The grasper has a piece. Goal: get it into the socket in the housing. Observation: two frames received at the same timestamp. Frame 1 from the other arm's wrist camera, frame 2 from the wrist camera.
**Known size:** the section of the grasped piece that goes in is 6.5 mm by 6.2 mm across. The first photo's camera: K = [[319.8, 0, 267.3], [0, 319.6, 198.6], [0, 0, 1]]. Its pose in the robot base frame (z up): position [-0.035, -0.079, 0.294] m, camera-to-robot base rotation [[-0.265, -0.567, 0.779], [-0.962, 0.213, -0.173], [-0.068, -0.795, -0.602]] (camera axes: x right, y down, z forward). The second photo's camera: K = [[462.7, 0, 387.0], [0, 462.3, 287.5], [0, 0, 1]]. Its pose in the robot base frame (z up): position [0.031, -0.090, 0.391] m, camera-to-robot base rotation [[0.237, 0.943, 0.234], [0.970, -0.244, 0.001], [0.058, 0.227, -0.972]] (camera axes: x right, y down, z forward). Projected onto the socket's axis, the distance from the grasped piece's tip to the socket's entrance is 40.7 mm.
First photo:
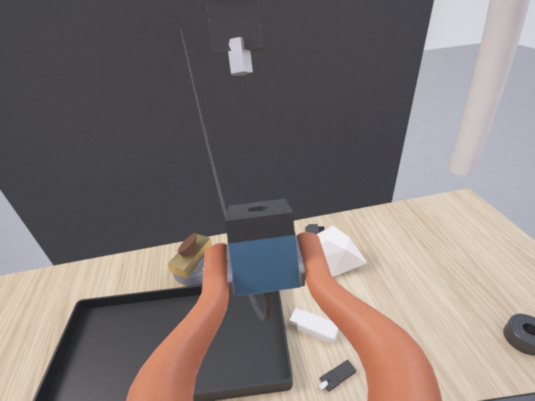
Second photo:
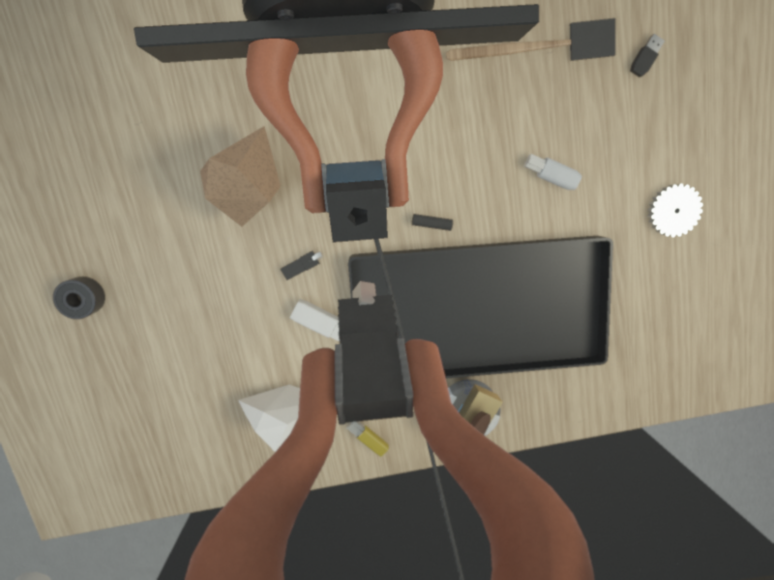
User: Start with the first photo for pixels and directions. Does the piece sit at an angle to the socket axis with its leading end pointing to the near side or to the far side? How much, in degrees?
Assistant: 0°
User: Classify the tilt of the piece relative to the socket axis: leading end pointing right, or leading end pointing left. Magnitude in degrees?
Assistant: 0°
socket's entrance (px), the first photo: (257, 208)
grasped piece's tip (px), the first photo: (241, 73)
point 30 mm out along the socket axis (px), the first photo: (245, 111)
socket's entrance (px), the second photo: (358, 216)
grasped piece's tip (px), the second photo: (364, 289)
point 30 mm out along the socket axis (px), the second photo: (362, 266)
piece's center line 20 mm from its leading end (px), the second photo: (369, 341)
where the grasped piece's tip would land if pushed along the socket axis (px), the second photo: (358, 216)
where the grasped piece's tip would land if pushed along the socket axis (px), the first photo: (257, 208)
